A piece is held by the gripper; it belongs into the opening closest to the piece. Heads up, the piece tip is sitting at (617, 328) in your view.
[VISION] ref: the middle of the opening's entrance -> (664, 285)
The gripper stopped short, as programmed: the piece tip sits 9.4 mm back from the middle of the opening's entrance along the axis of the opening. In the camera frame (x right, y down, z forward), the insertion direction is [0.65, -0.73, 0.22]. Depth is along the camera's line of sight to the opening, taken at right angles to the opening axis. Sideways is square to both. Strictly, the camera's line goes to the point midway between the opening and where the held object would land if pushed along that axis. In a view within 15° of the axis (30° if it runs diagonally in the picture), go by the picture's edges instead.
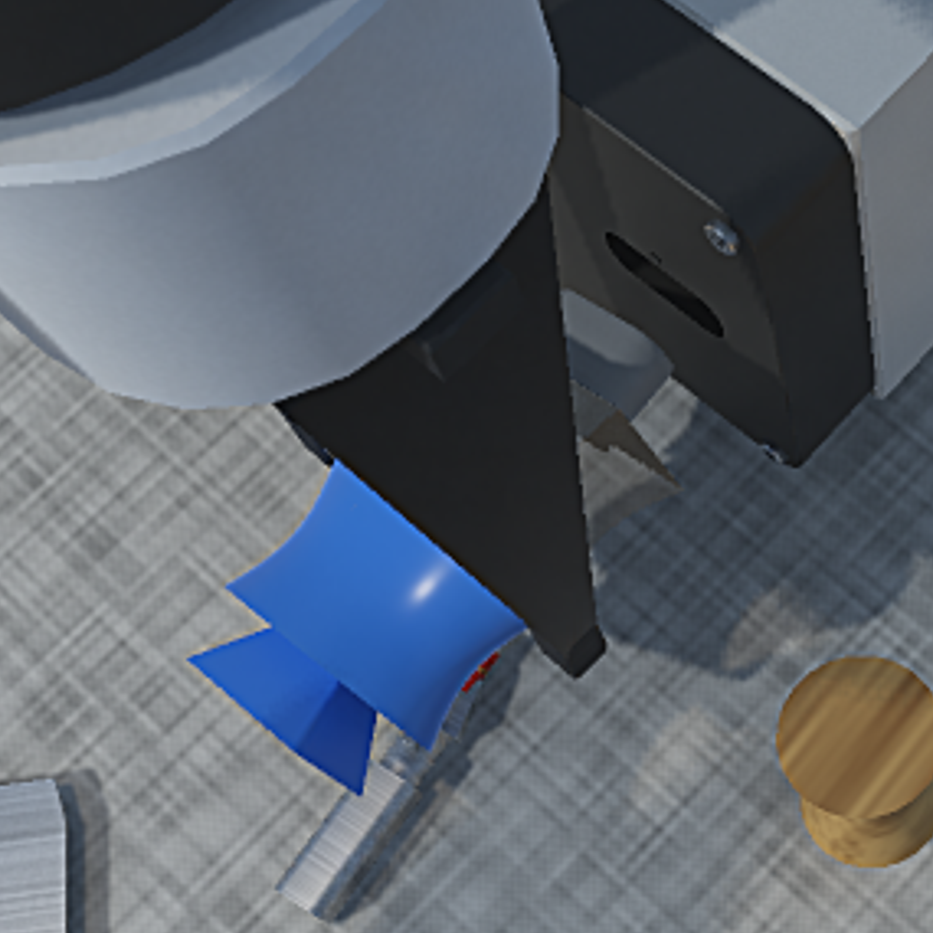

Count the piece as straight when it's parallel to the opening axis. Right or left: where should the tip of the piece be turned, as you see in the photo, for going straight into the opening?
right

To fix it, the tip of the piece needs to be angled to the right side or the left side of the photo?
It needs to be angled to the right side.

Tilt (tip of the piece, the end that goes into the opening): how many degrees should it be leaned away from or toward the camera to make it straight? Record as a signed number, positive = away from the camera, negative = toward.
2°

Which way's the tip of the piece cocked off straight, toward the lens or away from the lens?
Toward

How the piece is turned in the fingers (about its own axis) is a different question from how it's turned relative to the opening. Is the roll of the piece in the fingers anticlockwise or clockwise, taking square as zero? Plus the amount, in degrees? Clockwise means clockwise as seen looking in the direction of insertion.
Anticlockwise, 17°

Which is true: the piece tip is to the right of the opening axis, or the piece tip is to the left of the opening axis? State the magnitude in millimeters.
Left, 0.5 mm

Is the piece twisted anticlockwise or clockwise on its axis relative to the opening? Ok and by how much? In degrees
Anticlockwise, 17°
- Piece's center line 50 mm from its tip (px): (398, 583)
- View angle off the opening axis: 74°
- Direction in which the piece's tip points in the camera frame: [0.61, -0.77, 0.17]
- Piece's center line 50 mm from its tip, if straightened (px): (383, 569)
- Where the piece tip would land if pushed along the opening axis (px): (659, 285)
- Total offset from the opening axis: 1.8 mm
